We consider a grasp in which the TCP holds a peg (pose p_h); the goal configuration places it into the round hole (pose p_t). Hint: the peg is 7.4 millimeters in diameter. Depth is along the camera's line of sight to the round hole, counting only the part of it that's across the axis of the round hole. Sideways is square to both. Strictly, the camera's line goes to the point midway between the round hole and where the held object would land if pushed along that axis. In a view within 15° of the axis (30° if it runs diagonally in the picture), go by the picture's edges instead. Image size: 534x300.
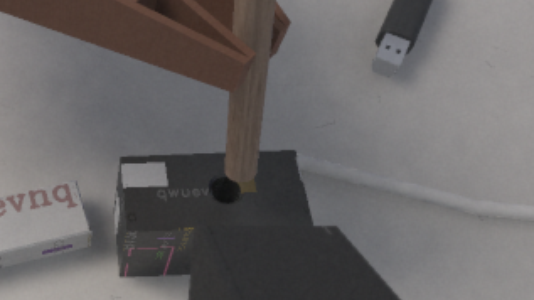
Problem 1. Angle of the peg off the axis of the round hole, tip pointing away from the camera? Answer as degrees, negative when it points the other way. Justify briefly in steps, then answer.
Tip at [240, 173]
50 mm back along its center line: [254, 2]
If it were straight, that would be at [300, 39]
The difference has a component of 25.5 px away from the camera
At about 4.18 px/mm, that's 25.5 / 4.18 = 6.1 mm
Its back end leans asin(6.1 / 50) = 7° that way, so its tip points towards the camera
Final answer: -7
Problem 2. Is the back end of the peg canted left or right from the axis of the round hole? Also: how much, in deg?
12° left
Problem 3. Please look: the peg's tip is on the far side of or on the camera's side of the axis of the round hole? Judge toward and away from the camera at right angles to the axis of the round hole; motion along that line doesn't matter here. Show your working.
Tip at [240, 173], round hole at [226, 188]
Gap along the axis ≈ 12.0 mm
Pushed straight in, it lands at [230, 195]
Its miss has a component of 4.4 px towards the camera
Scale that way ≈ 3.39 px/mm
Offset = 4.4 / 3.39 = 1.3 mm
Final answer: camera's side
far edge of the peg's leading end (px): [244, 165]
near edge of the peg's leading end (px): [236, 181]
